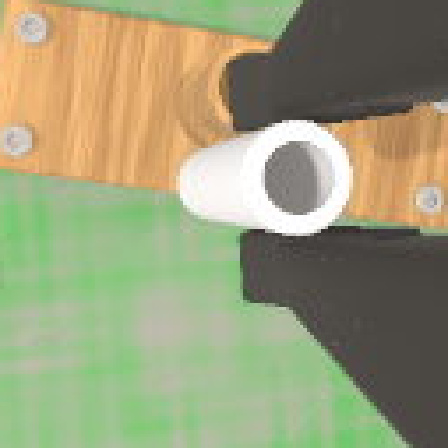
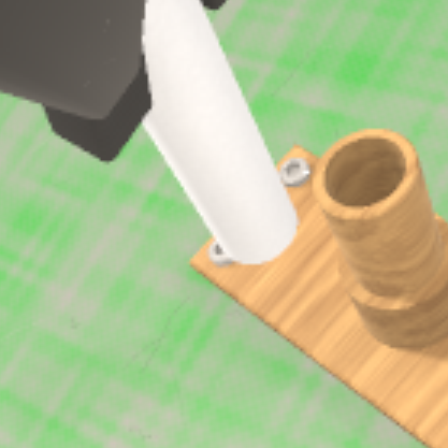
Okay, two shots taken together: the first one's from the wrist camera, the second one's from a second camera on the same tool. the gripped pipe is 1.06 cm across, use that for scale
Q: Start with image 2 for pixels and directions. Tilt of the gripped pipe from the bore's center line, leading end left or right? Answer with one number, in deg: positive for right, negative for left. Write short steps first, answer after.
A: Leading end at (257, 228)
30 mm back along its center line: (169, 65)
If it were straight, that would be at (157, 68)
The difference has a component of 12.5 px right
At about 10.17 px/mm, that's 12.5 / 10.17 = 1.2 mm
Its tail end leans asin(1.2 / 30) = 2° that way, so its leading end points left
Final answer: -2
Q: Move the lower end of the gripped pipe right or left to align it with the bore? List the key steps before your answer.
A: Leading end at (257, 228), bore at (364, 171)
Gap along the axis ≈ 3.0 mm
Pushed straight in, it lands at (265, 240)
Its miss has a component of 119.2 px left
Scale that way ≈ 7.75 px/mm
Offset = 119.2 / 7.75 = 15.4 mm
Final answer: right
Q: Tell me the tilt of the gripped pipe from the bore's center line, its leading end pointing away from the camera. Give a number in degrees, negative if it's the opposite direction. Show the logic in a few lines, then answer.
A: Leading end at (257, 228)
30 mm back along its center line: (169, 65)
If it were straight, that would be at (157, 68)
The difference has a component of 3.4 px towards the camera
At about 6.99 px/mm, that's 3.4 / 6.99 = 0.5 mm
Its tail end leans asin(0.5 / 30) = 1° that way, so its leading end points away from the camera
Final answer: 1
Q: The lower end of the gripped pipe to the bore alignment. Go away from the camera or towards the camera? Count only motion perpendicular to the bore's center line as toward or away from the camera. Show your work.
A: Leading end at (257, 228), bore at (364, 171)
Gap along the axis ≈ 3.0 mm
Pushed straight in, it lands at (265, 240)
Its miss has a component of 15.1 px towards the camera
Scale that way ≈ 6.1 px/mm
Offset = 15.1 / 6.1 = 2.5 mm
Final answer: away
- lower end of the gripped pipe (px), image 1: (214, 183)
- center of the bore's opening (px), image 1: (255, 87)
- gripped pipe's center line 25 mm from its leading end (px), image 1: (246, 181)
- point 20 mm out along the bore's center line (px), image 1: (280, 74)
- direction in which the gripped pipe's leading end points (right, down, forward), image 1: [-0.26, 0.02, 0.96]
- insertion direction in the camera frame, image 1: [-0.23, -0.01, 0.97]
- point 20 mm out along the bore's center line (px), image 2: (323, 65)
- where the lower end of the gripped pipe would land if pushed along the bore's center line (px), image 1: (212, 183)
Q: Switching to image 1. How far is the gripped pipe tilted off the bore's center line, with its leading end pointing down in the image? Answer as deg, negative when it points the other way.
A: 1
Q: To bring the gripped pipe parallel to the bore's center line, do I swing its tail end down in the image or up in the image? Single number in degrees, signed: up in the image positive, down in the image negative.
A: -1
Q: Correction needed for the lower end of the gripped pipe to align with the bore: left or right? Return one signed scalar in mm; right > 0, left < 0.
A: 6.4
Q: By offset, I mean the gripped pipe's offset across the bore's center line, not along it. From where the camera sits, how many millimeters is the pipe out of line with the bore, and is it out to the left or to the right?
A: 6.4 mm, to the left
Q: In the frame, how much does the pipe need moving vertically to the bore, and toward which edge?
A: 14.2 mm, toward the top edge
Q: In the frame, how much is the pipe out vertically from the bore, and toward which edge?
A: 14.2 mm, toward the bottom edge
